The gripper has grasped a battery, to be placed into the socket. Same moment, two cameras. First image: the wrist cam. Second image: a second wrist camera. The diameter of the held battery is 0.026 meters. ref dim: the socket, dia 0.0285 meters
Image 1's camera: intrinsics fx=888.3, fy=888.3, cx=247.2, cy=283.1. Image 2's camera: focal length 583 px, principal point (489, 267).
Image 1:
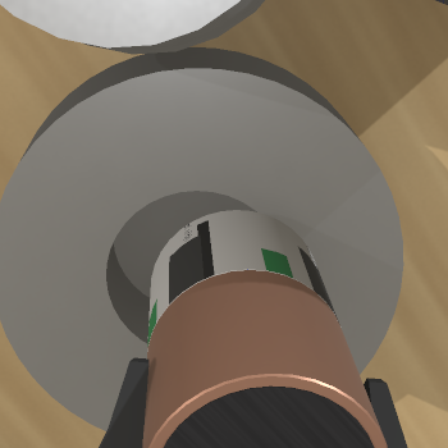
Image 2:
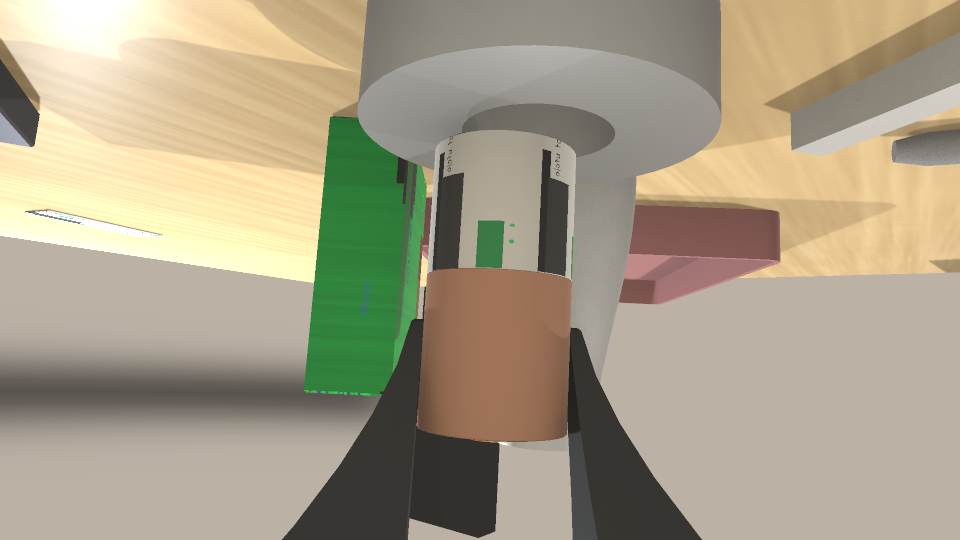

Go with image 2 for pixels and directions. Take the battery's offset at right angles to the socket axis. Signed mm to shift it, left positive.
-5.8 mm
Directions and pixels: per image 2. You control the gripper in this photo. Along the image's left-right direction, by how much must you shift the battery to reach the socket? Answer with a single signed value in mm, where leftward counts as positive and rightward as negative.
-5.8 mm
